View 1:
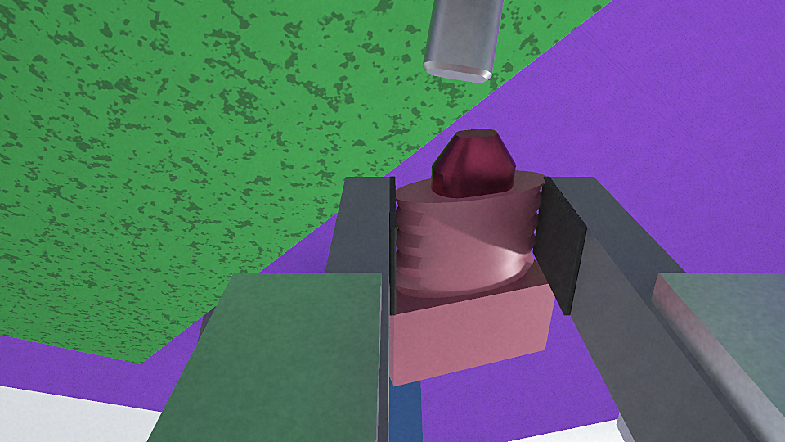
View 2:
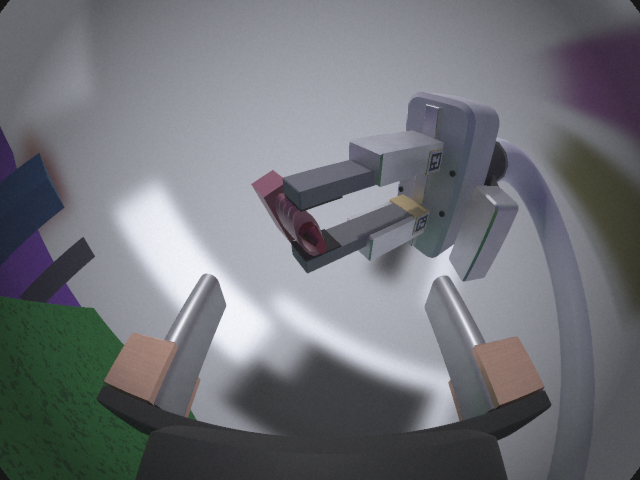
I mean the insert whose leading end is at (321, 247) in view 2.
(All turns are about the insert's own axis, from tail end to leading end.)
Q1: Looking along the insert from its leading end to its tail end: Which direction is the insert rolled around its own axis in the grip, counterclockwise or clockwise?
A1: counterclockwise
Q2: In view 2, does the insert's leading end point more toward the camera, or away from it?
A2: toward
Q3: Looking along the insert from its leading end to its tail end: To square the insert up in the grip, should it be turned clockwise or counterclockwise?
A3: clockwise
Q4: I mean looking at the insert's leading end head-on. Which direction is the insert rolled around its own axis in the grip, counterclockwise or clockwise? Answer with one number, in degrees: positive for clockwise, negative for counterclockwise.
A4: -18
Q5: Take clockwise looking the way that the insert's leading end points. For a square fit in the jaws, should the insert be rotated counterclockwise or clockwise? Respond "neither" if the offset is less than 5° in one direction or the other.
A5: counterclockwise
